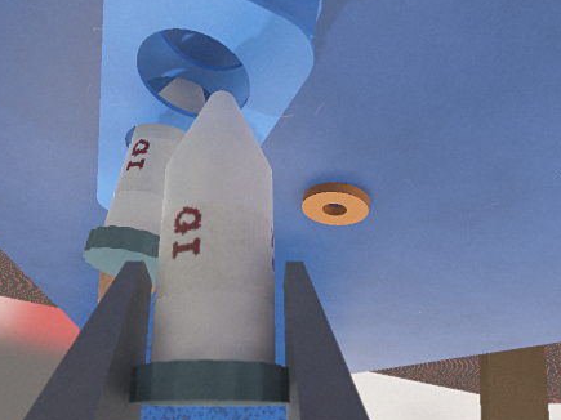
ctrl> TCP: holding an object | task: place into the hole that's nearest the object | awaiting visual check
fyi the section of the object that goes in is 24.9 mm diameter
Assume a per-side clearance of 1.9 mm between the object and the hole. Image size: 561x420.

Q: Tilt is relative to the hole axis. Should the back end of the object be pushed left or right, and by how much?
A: Left, 9°
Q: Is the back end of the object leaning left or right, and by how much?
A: Right, 9°
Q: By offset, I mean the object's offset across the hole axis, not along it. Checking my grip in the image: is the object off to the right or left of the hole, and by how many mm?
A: Right, 8.0 mm
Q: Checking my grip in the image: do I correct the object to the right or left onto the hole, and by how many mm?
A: Left, 8.0 mm
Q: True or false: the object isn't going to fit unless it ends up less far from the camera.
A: True
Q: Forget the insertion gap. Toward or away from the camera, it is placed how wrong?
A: Too far away from the camera
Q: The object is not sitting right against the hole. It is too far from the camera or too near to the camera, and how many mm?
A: Too far from the camera, by 0.8 mm.
